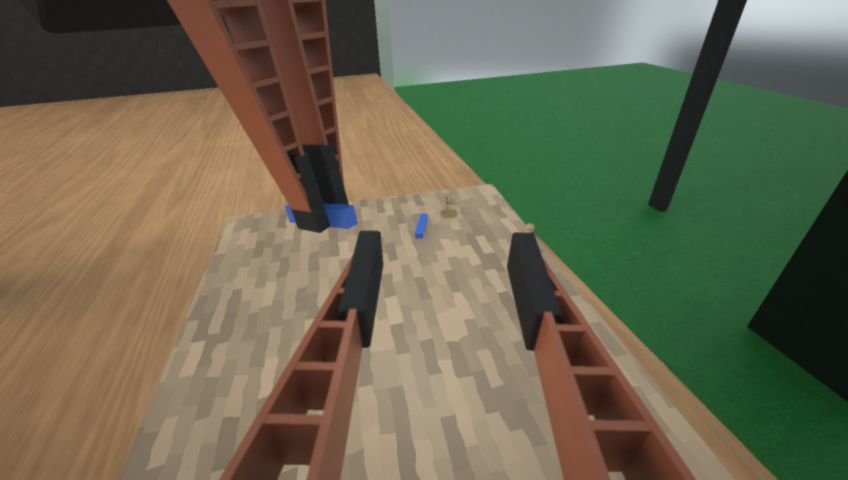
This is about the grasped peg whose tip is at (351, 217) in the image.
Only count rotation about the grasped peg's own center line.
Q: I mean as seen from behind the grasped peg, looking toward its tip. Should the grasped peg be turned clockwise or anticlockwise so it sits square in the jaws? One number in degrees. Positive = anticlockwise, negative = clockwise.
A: -6
